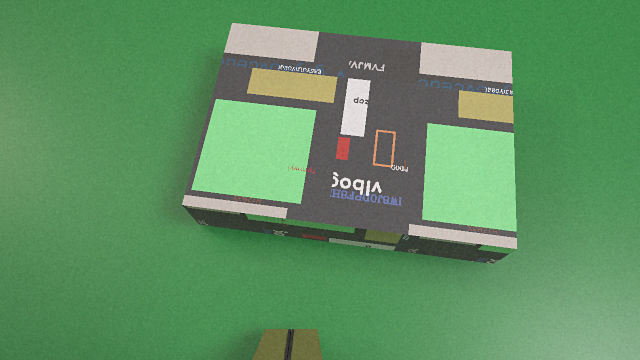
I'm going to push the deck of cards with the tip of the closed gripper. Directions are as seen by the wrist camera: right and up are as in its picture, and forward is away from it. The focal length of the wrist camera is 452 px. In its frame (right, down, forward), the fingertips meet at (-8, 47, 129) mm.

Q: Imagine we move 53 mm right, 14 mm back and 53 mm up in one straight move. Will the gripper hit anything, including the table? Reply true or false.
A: false

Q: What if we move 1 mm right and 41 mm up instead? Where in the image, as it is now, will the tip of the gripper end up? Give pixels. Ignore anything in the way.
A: (296, 202)
